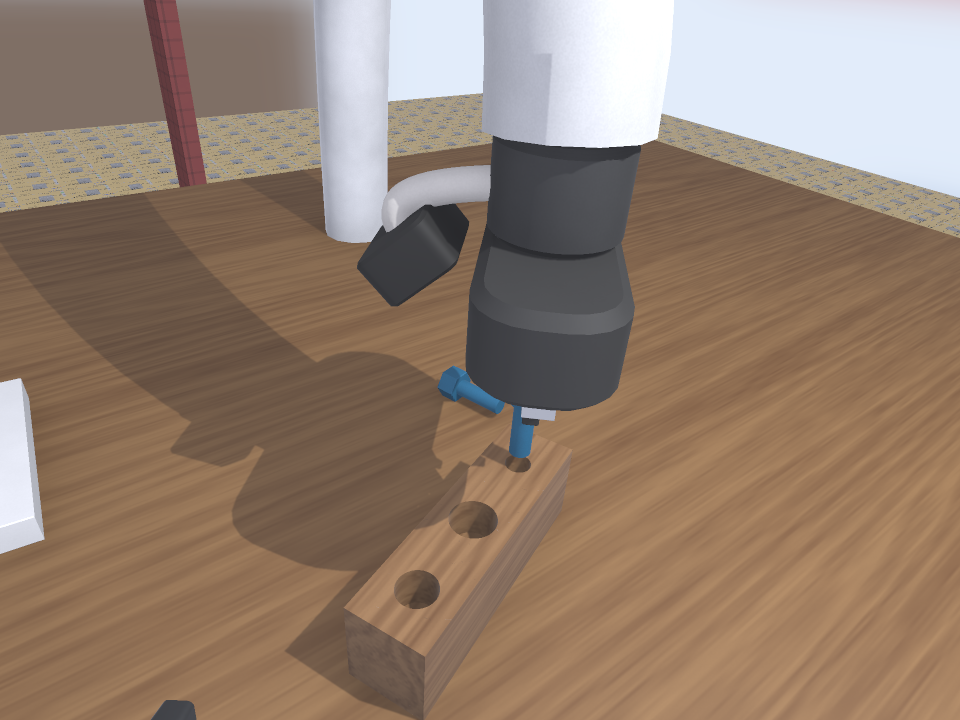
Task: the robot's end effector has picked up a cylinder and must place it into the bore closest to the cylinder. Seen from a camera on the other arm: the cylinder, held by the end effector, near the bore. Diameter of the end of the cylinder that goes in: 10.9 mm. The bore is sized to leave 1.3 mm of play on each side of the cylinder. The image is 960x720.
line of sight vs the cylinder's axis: 49.2°
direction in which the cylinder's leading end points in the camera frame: [-0.07, 0.83, 0.55]
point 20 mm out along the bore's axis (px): [521, 433]
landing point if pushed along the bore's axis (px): [517, 463]
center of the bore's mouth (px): [517, 463]
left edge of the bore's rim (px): [504, 461]
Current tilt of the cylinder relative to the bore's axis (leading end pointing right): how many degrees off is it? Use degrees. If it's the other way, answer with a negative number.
-0.1
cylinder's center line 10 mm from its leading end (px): [521, 435]
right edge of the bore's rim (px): [531, 465]
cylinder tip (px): [519, 450]
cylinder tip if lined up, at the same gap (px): [519, 450]
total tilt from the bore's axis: 0.1°
